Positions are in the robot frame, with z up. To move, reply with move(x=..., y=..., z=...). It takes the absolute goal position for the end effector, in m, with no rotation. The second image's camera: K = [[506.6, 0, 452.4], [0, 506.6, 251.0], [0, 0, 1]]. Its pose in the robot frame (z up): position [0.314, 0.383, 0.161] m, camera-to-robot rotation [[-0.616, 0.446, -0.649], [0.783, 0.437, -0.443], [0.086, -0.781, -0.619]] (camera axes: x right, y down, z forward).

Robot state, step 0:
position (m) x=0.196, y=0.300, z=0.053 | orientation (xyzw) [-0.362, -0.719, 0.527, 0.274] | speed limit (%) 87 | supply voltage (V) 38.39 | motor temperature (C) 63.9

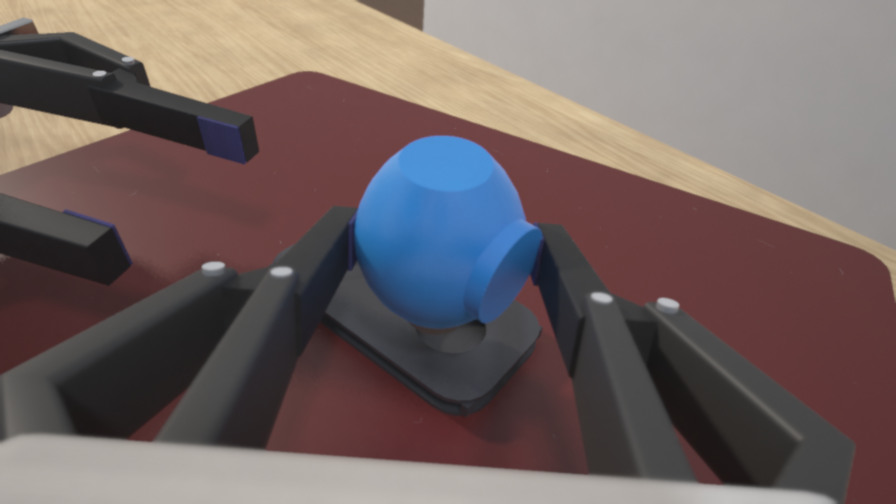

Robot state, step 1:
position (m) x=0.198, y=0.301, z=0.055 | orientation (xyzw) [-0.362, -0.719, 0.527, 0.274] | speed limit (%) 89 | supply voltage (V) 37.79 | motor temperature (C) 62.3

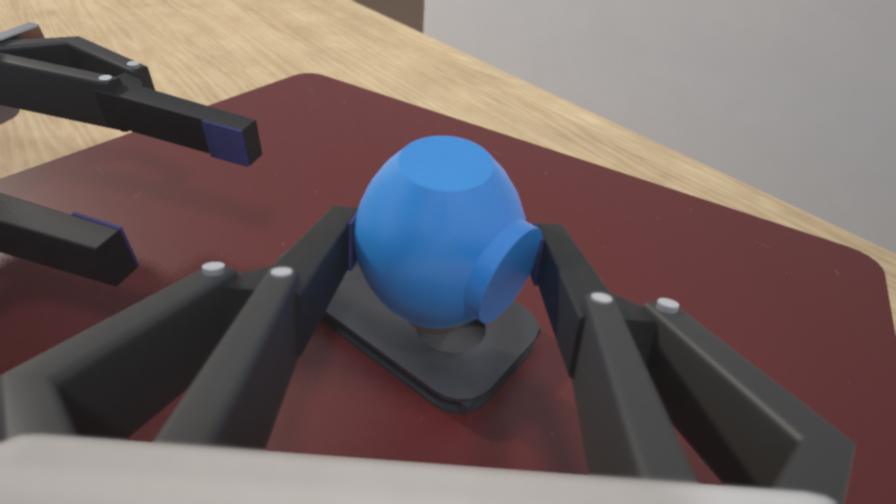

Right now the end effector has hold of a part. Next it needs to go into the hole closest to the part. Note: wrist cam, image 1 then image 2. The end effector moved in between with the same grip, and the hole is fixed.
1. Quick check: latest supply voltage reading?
37.79 V

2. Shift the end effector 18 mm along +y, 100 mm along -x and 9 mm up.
move(x=0.098, y=0.319, z=0.064)
